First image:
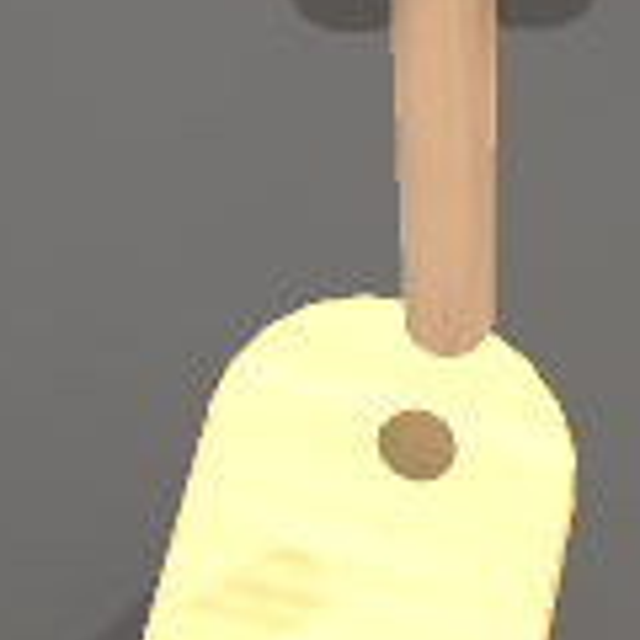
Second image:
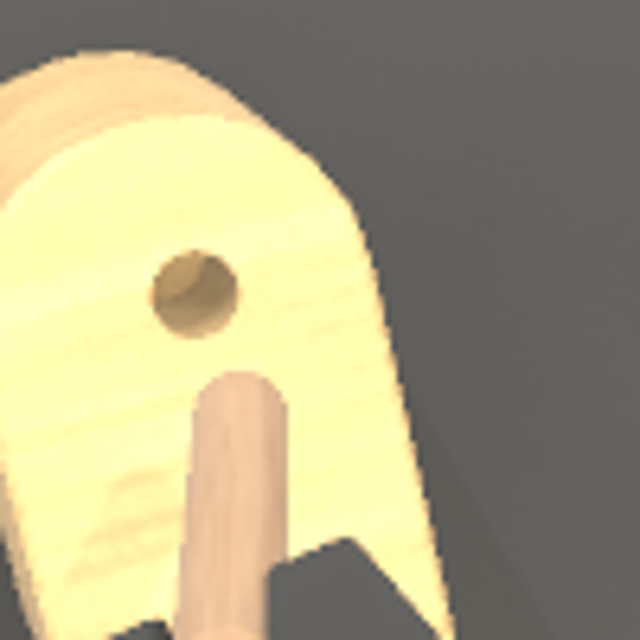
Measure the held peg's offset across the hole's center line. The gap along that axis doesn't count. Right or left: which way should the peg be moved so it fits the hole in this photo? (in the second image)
right

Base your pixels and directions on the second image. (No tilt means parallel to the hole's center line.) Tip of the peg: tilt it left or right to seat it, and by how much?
Left by 11°

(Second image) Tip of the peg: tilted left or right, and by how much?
Right by 11°

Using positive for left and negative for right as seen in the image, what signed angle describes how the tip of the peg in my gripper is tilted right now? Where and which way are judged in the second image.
-11°

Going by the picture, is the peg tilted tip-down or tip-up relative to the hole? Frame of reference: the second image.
tip-up

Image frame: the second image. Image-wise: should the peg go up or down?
Up

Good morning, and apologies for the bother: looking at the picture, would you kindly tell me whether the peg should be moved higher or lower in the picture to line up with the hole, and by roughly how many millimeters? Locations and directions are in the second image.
Higher, by 2.8 mm
